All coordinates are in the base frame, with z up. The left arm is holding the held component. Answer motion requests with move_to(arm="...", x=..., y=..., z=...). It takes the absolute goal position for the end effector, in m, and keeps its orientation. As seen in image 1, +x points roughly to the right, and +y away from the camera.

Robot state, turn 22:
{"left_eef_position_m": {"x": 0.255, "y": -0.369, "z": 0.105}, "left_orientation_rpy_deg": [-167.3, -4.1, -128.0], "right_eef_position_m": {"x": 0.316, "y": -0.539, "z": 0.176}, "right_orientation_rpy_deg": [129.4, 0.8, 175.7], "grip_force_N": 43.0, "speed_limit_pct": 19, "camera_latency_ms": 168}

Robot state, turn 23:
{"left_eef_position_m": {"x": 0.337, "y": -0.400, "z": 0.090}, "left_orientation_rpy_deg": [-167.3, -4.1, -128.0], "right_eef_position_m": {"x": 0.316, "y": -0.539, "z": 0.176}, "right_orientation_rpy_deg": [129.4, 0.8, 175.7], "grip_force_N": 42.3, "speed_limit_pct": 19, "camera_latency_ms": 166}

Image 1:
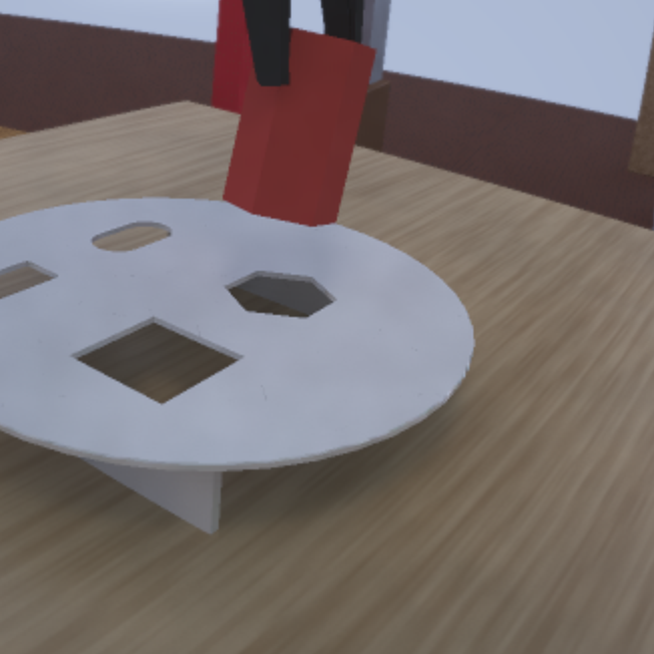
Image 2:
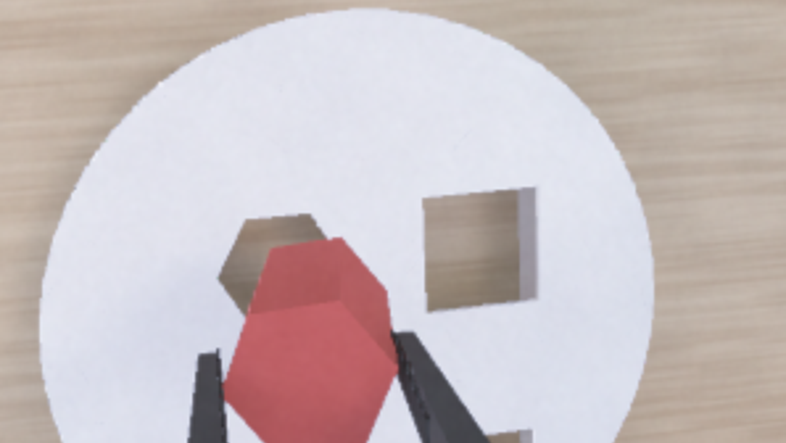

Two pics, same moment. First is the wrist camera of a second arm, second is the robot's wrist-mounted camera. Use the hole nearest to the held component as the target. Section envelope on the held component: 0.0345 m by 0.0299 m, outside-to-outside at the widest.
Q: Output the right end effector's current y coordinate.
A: -0.539
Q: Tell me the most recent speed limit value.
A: 19%
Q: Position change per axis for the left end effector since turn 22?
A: {"x": 0.082, "y": -0.031, "z": -0.015}
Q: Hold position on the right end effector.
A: move_to(arm="right", x=0.316, y=-0.539, z=0.176)
